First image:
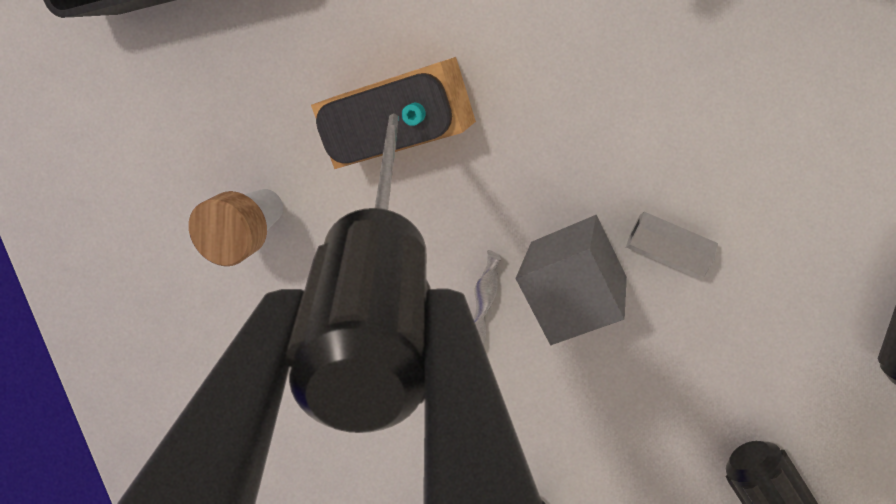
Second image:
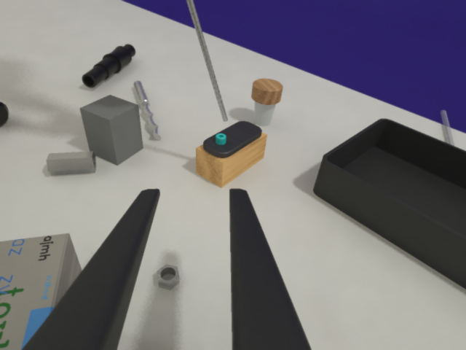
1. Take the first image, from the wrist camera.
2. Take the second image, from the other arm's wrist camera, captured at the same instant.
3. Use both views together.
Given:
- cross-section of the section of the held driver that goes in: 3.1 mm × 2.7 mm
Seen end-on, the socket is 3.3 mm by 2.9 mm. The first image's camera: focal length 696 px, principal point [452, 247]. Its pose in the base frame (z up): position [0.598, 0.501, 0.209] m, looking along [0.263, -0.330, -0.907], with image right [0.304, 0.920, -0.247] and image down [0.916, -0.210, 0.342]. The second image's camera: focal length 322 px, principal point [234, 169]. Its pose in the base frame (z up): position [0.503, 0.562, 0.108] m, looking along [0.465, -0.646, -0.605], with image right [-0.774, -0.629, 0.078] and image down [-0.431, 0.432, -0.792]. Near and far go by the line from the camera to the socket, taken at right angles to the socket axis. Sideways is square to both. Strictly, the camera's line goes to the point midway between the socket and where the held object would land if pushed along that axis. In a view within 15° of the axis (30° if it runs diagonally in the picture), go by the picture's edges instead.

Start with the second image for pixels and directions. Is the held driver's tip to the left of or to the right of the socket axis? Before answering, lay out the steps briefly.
Tip at [225, 120], socket at [221, 135]
Gap along the axis ≈ 10.9 mm
Pushed straight in, it lands at [224, 135]
Its miss has a component of 3.5 px to the right
Scale that way ≈ 1.58 px/mm
Offset = 3.5 / 1.58 = 2.2 mm
So: right
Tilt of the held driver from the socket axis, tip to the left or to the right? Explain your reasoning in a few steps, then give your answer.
Tip at [225, 120]
50 mm back along its center line: [201, 38]
If it were straight, that would be at [231, 35]
The difference has a component of 30.2 px to the left
At about 1.92 px/mm, that's 30.2 / 1.92 = 15.7 mm
Its tail end leans asin(15.7 / 50) = 18° that way, so its tip points to the right
So: right
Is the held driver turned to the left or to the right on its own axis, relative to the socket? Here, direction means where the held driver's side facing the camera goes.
left
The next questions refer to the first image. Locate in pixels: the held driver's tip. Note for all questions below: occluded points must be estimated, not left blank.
[393, 118]
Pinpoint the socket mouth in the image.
[411, 115]
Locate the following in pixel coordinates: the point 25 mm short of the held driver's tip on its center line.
[389, 149]
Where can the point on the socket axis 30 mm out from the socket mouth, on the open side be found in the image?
[378, 134]
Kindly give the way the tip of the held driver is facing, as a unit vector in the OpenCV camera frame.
[-0.03, -0.50, 0.86]
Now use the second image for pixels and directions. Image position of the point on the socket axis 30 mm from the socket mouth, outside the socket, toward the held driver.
[223, 91]
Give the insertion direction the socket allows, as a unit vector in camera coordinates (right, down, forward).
[-0.08, 0.79, 0.61]
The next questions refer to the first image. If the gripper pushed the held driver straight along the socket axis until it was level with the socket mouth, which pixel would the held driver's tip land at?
[405, 111]
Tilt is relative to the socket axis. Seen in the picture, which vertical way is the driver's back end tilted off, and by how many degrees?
Down, 16°
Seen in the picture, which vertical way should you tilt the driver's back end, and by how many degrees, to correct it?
Up, 16°
